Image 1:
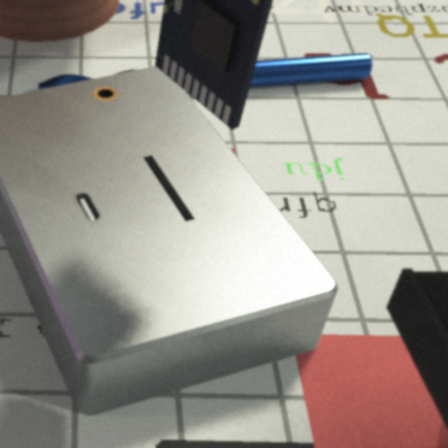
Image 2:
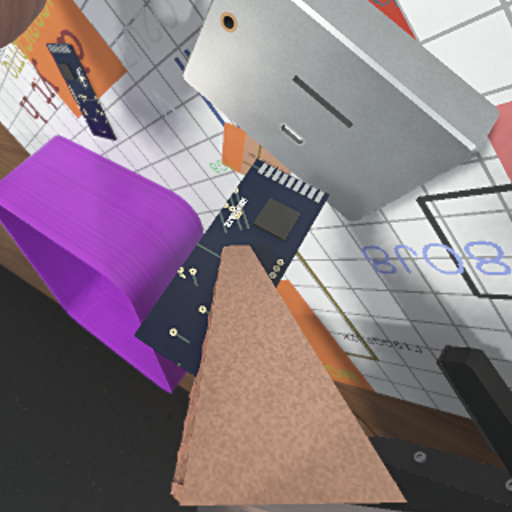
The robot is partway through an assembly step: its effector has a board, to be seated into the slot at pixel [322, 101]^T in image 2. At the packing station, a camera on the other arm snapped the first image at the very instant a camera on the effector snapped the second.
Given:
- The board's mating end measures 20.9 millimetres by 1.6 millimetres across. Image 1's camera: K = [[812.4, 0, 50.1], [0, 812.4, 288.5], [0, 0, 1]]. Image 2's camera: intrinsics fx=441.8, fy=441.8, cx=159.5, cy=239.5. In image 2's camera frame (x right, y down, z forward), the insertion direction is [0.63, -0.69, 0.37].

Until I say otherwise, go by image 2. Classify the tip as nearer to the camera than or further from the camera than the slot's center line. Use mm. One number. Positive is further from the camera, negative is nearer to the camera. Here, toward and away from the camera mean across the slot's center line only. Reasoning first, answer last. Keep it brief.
Image 2: tip at [292, 177], slot at [322, 101]
Image 1: tip at [195, 96], slot at [168, 187]
Let g be the gap along the axis, d the offset away from image 2's camera, and s the offset to the right in image 2
s ≈ 6.8 mm
In image 2 it looks 18.5 mm out along the axis: 0.68 g + 0.73 d - 0.03 s = 18.5
In image 1 it looks 16.3 mm out along the axis: 0.76 g - 0.35 d - 0.54 s = 16.3
Solving: g = 26.6 mm, d = 0.8 mm
Final answer: 0.8

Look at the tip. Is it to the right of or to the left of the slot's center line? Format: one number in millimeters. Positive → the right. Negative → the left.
6.8

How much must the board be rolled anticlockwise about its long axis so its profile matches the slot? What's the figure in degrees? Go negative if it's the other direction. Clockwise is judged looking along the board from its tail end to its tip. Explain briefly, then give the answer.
Across its tip, its midline runs from [256, 159] to [329, 195]
Matched to the slot, that would run from [259, 153] to [324, 201]
So it's rolled about 16° anticlockwise
Final answer: -16
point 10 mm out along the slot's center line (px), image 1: [172, 148]
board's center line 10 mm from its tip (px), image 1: [205, 48]
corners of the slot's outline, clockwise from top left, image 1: [142, 157], [151, 155], [195, 219], [185, 221]
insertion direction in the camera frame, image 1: [0.02, 0.67, 0.74]
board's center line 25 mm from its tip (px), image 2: [246, 249]
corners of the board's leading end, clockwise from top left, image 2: [257, 158], [330, 194], [328, 197], [255, 161]
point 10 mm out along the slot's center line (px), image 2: [304, 122]
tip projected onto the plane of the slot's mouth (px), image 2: [340, 118]
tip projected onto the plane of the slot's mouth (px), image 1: [179, 208]

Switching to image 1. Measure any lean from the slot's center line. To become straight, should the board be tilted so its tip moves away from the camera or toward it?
It should be tilted so its tip moves toward the camera.

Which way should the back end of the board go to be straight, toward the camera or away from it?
Away from the camera, by 4°.
